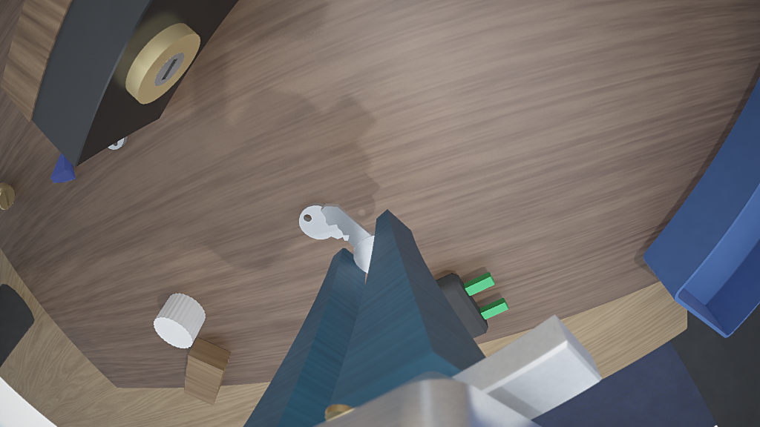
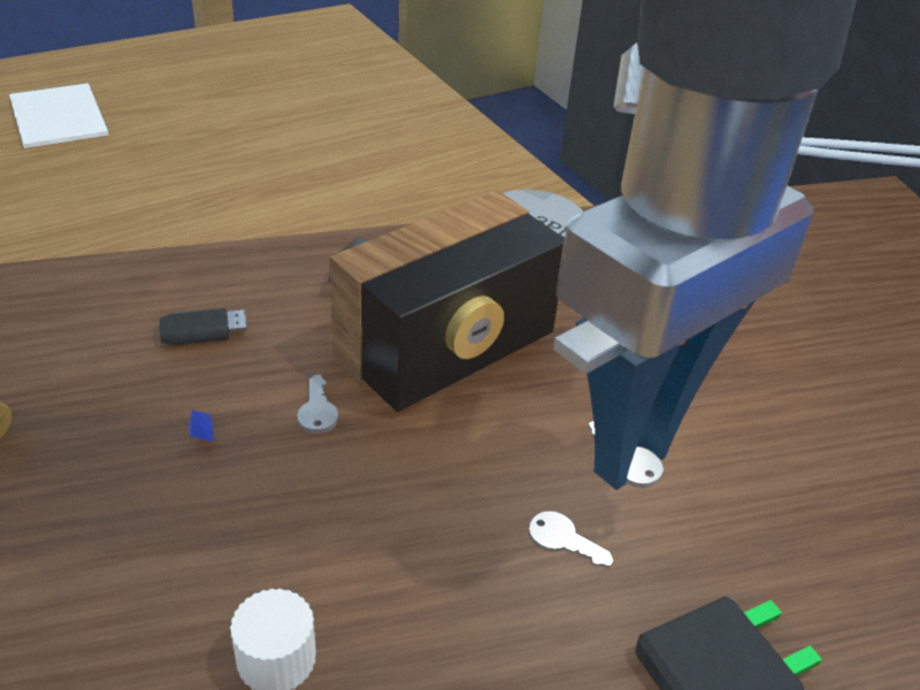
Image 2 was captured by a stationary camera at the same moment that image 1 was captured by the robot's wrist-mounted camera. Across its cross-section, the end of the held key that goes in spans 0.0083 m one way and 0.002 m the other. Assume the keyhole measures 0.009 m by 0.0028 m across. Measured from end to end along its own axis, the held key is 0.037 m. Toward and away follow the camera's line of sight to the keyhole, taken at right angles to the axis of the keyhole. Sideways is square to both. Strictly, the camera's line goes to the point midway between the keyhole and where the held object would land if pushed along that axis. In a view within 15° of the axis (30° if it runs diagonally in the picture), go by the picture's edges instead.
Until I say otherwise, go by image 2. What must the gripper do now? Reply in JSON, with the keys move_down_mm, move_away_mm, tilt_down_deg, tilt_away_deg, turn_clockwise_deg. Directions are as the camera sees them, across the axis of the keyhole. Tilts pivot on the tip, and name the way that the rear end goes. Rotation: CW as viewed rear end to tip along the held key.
{"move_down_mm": -0.7, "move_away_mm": 0.4, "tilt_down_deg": -3, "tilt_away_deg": -1, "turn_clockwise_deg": -1}
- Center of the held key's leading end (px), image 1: (323, 207)
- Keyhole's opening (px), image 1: (169, 69)
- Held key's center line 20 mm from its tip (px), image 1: (363, 241)
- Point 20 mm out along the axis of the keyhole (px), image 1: (209, 105)
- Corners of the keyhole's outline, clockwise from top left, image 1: (173, 59), (177, 58), (165, 78), (161, 80)
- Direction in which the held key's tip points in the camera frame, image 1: [-0.69, -0.62, -0.37]
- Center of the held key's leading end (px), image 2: (590, 424)
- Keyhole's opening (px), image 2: (479, 331)
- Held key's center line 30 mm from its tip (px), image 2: (642, 470)
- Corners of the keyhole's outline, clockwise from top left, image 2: (472, 332), (487, 325), (486, 329), (471, 337)
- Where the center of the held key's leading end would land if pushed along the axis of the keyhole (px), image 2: (477, 332)
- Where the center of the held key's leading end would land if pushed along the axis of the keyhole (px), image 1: (168, 71)
